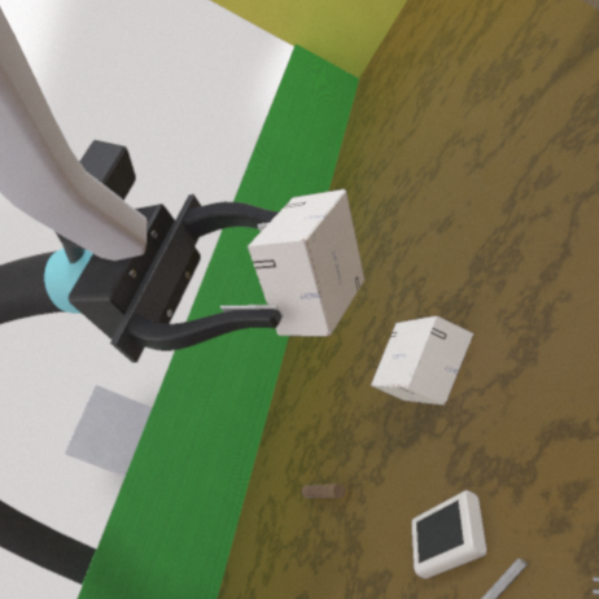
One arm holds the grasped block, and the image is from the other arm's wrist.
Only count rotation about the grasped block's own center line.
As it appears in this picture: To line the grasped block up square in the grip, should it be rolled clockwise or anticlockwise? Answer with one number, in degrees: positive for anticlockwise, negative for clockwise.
+19
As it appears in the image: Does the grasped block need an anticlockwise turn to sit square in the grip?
Yes
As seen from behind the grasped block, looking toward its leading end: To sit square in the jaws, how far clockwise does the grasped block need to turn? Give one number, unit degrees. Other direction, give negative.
+19
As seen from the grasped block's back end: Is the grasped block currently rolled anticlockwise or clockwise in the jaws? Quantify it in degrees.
Anticlockwise, 19 degrees
